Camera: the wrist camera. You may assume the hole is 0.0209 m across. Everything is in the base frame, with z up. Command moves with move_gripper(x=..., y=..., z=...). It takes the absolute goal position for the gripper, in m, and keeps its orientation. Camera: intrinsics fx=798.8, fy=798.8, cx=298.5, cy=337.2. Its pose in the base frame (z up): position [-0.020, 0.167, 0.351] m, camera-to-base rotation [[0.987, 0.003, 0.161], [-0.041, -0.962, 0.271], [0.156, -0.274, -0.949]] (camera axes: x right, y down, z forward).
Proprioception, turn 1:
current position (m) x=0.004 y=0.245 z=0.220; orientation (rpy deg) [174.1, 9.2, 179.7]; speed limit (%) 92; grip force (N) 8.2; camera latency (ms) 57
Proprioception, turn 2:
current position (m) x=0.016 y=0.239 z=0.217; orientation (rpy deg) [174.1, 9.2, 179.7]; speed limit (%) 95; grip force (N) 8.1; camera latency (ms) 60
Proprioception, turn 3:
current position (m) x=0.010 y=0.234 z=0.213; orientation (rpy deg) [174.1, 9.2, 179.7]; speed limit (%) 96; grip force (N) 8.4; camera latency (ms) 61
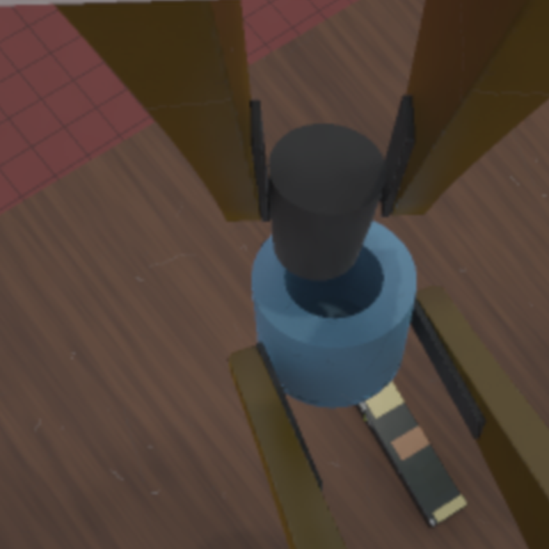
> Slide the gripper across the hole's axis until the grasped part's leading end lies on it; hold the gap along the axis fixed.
move_gripper(x=0.013, y=0.230, z=0.215)
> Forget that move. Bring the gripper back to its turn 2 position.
move_gripper(x=0.016, y=0.239, z=0.217)
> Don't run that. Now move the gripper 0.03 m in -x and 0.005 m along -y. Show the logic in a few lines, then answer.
Now at x=0.010 y=0.234 z=0.213
Move by x=-0.030 y=-0.005 z=0.000
x: 0.010 - 0.030 = -0.020
y: 0.234 - 0.005 = 0.229
z: 0.213 + 0.000 = 0.213
Answer: move_gripper(x=-0.020, y=0.229, z=0.213)
